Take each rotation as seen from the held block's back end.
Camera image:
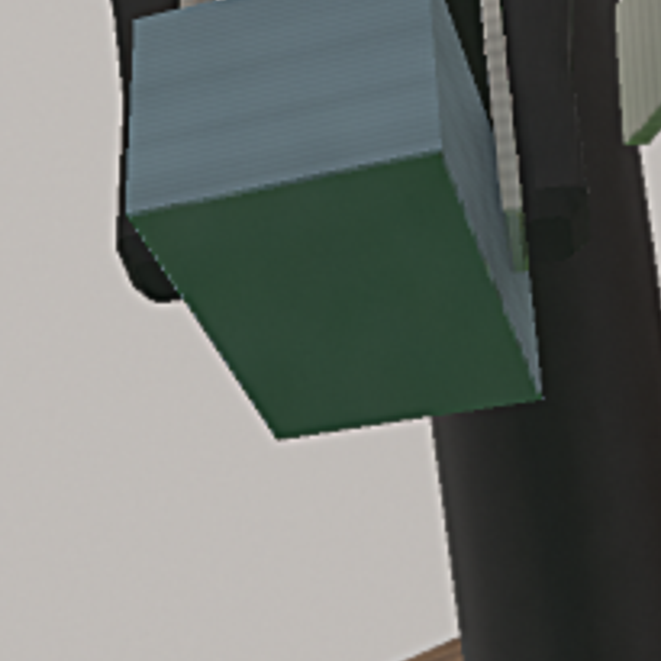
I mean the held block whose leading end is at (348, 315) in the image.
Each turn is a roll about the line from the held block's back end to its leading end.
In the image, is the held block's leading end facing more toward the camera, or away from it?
toward
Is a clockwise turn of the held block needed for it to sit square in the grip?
no
